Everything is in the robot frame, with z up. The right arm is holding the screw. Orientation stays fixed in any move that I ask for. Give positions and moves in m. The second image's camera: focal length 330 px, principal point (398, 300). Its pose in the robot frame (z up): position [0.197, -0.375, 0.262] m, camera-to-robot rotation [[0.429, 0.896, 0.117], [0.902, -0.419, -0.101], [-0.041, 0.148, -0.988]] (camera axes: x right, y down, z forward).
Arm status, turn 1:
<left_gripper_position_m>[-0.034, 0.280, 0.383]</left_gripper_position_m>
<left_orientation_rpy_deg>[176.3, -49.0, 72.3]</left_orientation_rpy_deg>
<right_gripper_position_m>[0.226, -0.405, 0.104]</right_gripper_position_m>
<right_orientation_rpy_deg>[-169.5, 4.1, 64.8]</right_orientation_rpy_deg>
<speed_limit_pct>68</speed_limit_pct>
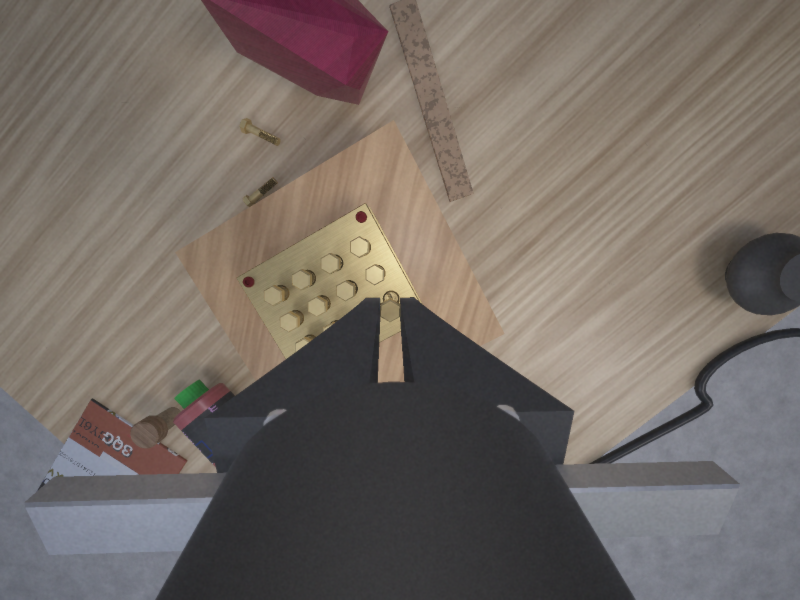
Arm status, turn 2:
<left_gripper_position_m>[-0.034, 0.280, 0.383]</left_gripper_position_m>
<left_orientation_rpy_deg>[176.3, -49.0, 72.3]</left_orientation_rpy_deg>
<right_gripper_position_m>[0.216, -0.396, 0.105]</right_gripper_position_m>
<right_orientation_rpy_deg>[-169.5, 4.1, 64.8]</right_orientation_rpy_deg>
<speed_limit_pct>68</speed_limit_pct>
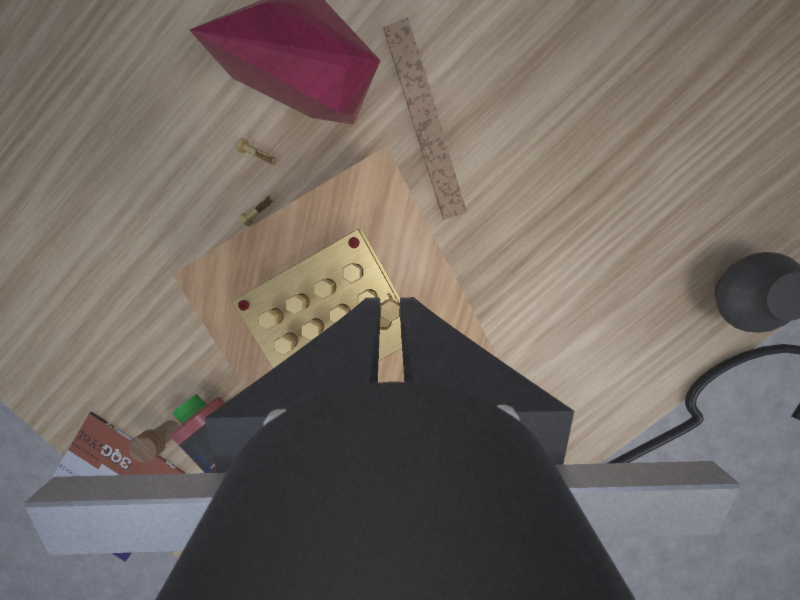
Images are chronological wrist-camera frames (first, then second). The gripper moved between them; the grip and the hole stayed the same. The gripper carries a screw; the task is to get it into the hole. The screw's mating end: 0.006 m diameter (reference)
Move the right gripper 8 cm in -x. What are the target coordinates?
[0.136, -0.396, 0.105]
